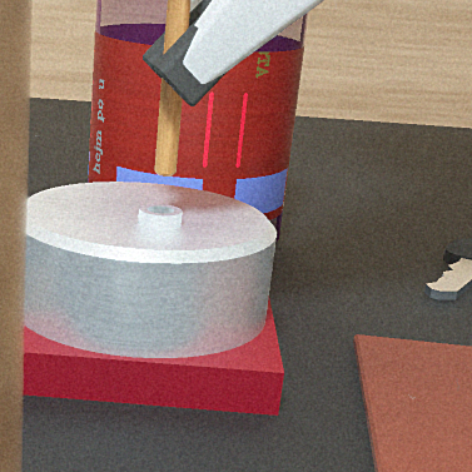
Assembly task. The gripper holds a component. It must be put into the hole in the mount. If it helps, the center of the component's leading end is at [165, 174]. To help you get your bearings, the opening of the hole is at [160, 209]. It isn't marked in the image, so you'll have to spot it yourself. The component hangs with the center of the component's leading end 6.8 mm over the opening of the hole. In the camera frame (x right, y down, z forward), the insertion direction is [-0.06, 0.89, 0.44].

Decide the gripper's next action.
It's lined up and straight, so slide it straight in.
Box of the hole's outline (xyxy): [147, 206, 174, 213]
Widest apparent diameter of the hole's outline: 27 px
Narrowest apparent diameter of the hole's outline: 7 px
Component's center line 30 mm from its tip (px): [178, 7]
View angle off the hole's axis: 75 degrees
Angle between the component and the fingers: 42 degrees
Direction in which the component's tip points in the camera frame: [-0.06, 0.89, 0.45]
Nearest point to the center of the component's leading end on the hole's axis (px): [163, 174]
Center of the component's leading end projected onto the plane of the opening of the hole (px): [162, 209]
